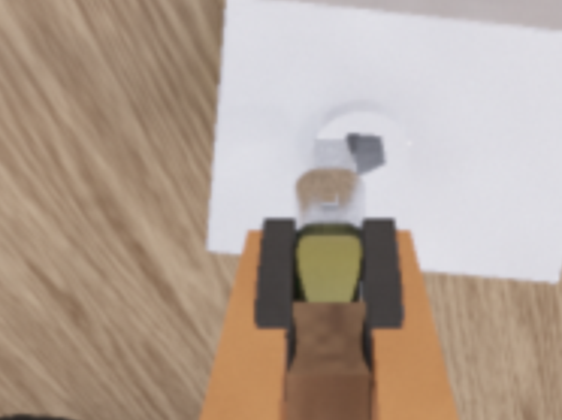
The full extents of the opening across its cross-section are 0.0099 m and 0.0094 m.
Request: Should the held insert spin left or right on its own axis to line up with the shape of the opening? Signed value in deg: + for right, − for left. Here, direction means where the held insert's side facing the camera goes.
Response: 7
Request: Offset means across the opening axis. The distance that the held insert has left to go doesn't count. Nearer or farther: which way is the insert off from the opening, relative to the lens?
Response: Nearer
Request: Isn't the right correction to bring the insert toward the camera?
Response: No
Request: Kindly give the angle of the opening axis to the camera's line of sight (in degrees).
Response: 32°
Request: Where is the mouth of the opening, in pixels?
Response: (361, 154)
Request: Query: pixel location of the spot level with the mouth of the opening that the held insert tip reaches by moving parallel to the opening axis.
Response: (329, 126)
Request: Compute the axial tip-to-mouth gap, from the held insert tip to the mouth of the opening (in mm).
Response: 10.1 mm
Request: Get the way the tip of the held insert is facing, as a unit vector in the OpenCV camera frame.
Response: [0.00, -0.51, 0.86]
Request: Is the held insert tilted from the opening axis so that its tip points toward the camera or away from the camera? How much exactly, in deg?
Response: Away, 2°
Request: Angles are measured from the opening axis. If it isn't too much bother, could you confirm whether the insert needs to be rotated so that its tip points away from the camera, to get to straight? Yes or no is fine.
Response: No
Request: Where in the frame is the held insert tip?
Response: (330, 156)
